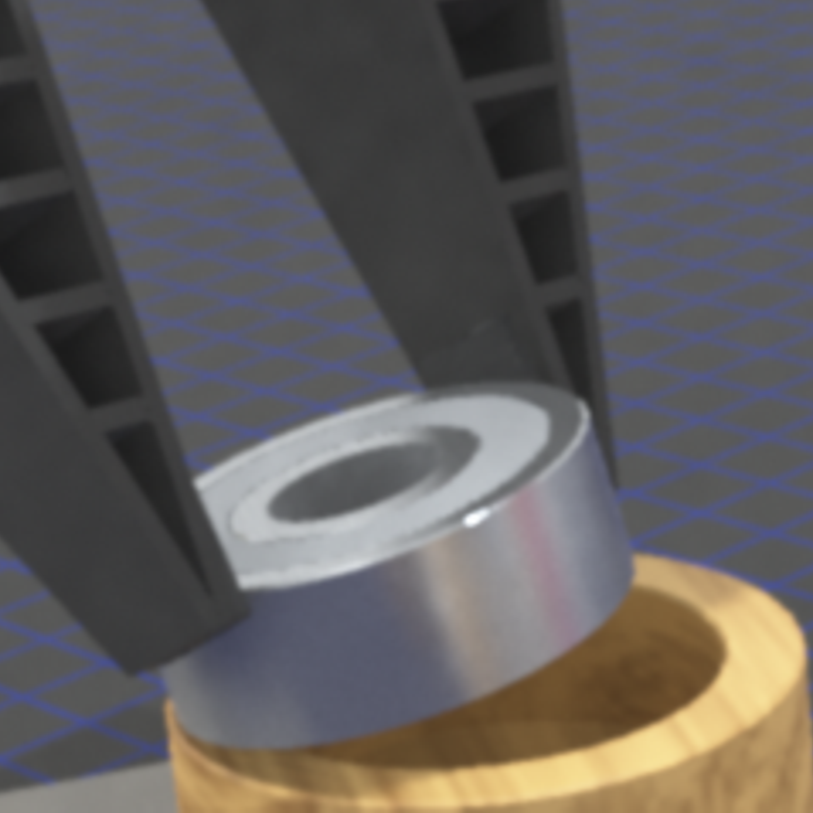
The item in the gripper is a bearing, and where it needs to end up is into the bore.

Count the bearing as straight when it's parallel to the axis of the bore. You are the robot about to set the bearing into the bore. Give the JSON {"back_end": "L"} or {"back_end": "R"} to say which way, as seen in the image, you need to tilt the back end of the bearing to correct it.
{"back_end": "R"}
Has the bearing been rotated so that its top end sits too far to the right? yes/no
no
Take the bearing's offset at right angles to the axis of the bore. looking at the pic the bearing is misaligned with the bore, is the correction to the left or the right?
to the right
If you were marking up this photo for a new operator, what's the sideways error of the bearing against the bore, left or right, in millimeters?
Left, 6 mm
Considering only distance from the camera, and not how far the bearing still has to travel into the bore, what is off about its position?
It is too close to the camera
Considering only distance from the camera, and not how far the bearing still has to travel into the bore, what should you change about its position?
Move it farther from the camera
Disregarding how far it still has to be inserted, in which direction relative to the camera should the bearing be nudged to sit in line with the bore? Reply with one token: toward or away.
away
